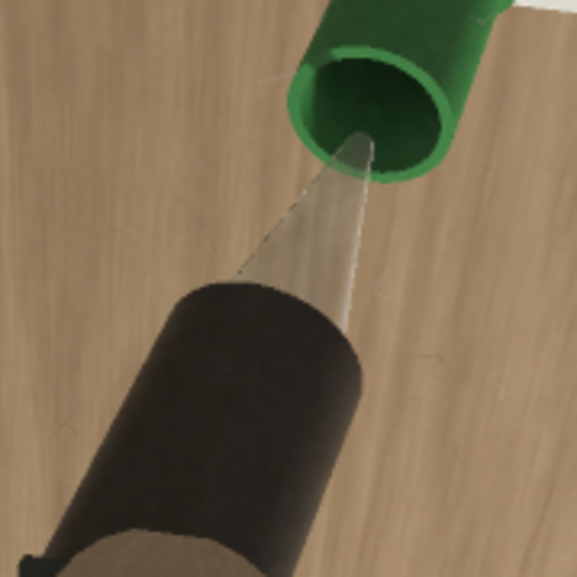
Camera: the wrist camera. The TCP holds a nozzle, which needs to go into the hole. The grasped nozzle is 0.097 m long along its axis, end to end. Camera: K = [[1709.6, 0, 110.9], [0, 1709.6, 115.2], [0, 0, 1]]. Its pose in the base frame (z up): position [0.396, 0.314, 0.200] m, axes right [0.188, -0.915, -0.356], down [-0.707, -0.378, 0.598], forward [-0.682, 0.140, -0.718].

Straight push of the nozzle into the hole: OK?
Yes. It's lined up and straight, so slide it straight in.

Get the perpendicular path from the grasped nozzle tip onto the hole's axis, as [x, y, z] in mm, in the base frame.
[0.0, 0.2, 0.0]

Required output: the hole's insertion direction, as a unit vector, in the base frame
[0.00, 0.00, -1.00]

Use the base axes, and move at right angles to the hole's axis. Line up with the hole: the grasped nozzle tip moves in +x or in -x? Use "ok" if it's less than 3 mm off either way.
ok

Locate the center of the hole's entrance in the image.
(369, 116)

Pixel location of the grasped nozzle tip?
(360, 143)

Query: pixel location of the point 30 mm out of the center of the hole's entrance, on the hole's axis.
(276, 340)

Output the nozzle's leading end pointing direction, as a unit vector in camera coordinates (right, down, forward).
[0.37, -0.57, 0.73]

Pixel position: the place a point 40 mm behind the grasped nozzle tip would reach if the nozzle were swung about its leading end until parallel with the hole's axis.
(225, 470)

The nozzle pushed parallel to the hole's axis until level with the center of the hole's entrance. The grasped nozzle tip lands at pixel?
(371, 117)
